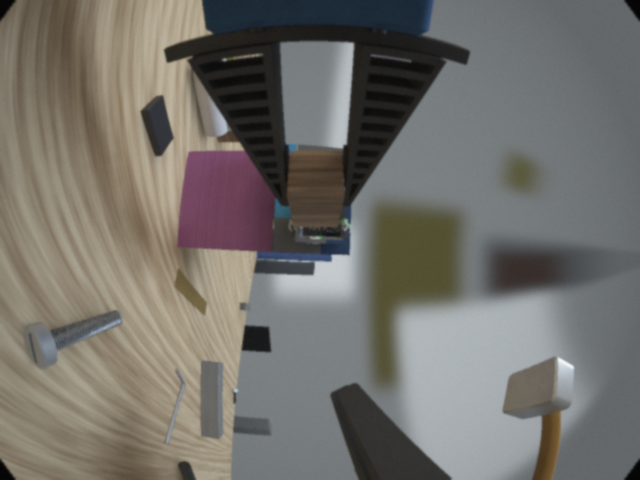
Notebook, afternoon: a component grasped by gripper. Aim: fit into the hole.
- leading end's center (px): (315, 207)
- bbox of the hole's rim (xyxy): [302, 196, 342, 237]
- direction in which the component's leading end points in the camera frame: [-0.02, 0.32, 0.95]
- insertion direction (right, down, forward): [-0.13, 0.04, 0.99]

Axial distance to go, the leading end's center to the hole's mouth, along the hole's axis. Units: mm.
Hard to tell when looking along the axis: about 7 to 22 mm. A look from the side would settle it.
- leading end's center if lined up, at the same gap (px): (327, 212)
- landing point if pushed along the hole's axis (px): (312, 212)

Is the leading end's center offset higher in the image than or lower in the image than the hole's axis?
higher

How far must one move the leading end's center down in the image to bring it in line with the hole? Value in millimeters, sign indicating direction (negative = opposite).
2.8

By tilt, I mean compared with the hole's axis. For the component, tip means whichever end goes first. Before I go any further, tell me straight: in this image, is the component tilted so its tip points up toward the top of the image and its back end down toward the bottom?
No

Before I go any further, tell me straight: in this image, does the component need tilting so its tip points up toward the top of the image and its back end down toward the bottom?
Yes

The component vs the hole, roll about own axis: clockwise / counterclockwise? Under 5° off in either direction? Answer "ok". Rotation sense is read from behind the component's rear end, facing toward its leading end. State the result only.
ok

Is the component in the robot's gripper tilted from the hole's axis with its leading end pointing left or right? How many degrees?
right, 6°

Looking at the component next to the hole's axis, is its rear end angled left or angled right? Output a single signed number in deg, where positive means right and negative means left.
-6

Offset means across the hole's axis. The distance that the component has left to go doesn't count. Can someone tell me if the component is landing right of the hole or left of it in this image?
It's landing left of it.

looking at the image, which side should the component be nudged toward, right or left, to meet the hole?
right
